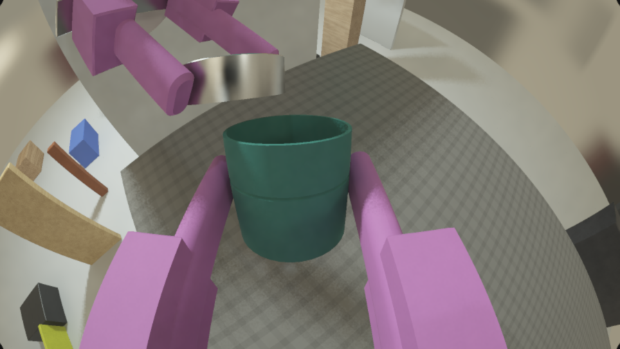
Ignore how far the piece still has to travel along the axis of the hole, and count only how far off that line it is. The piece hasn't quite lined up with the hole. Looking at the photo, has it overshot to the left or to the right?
It has overshot to the left.
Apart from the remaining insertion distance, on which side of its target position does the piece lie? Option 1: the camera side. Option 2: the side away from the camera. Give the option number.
2
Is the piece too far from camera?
Yes
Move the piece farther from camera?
No
